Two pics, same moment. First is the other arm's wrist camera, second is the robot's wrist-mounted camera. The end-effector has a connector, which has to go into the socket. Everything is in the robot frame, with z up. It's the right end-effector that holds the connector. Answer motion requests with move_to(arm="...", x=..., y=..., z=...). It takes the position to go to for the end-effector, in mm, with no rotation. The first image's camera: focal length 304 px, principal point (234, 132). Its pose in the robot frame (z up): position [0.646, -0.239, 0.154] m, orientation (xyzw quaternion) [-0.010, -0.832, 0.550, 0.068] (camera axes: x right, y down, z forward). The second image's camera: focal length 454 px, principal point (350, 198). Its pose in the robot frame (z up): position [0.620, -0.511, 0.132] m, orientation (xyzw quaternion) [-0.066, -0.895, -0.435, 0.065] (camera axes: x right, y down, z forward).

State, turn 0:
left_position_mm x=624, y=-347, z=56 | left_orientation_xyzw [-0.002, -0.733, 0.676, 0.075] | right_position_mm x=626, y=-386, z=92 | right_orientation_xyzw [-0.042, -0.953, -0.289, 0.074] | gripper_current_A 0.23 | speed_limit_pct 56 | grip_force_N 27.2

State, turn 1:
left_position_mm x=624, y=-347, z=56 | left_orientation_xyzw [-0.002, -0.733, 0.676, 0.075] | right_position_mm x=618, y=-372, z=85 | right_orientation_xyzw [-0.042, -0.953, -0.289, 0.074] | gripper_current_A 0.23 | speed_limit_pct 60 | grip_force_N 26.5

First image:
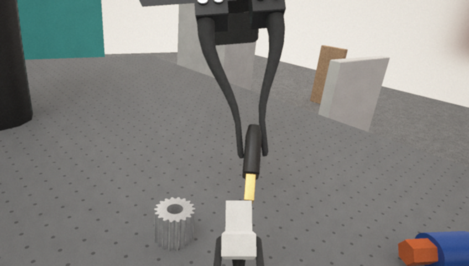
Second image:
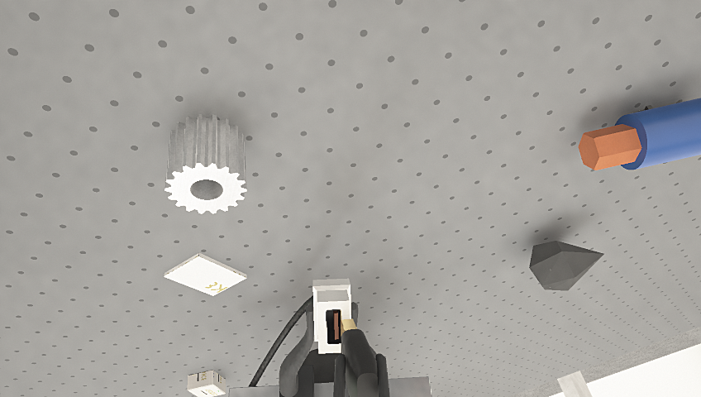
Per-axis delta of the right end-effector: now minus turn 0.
x=-8, y=14, z=-7
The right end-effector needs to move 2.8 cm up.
move_to(arm="right", x=618, y=-372, z=113)
